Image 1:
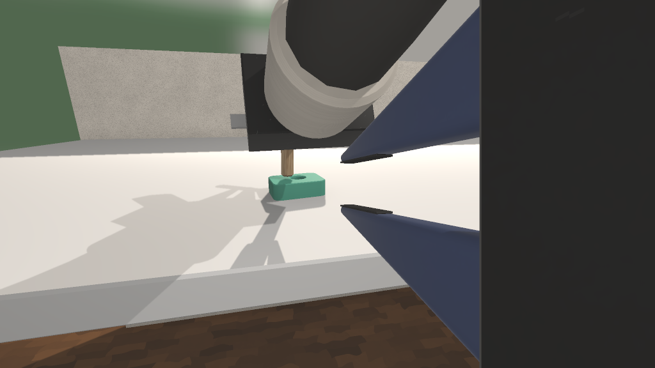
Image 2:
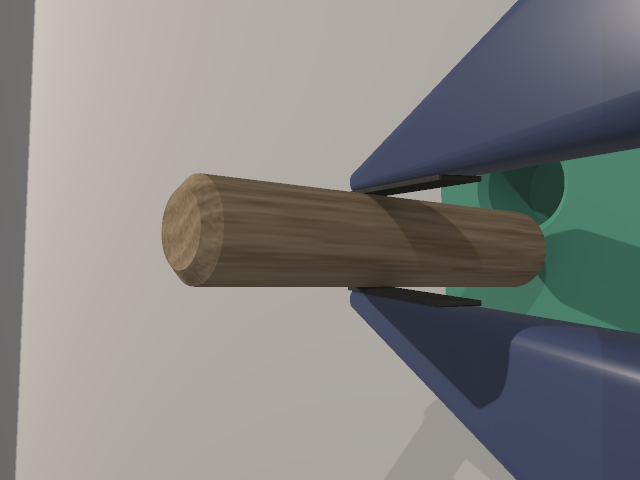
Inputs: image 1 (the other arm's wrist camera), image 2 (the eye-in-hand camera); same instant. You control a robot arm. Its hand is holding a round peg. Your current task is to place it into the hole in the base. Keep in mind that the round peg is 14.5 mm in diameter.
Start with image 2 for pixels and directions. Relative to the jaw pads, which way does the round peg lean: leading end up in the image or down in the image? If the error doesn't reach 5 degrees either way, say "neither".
neither
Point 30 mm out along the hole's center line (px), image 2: [418, 173]
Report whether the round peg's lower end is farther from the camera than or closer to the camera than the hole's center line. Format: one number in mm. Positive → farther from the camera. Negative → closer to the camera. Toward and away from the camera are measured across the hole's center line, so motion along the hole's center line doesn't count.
-3.0
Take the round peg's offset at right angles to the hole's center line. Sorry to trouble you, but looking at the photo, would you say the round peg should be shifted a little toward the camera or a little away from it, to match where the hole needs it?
away
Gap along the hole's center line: 3.3 mm
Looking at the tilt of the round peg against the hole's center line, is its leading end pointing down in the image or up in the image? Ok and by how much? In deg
Down, 2 degrees
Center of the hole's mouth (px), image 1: [297, 177]
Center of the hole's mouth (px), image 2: [519, 185]
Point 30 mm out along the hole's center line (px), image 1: [297, 153]
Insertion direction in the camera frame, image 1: [0.00, 0.97, 0.26]
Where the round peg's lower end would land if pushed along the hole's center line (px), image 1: [287, 178]
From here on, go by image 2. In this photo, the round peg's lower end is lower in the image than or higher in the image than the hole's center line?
Lower
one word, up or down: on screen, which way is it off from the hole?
down
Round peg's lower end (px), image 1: [287, 175]
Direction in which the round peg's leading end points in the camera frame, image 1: [-0.03, 0.97, 0.25]
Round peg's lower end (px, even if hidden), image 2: [518, 249]
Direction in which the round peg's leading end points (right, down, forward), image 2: [0.78, 0.04, 0.63]
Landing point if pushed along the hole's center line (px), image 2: [528, 250]
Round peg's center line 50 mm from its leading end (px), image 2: [320, 237]
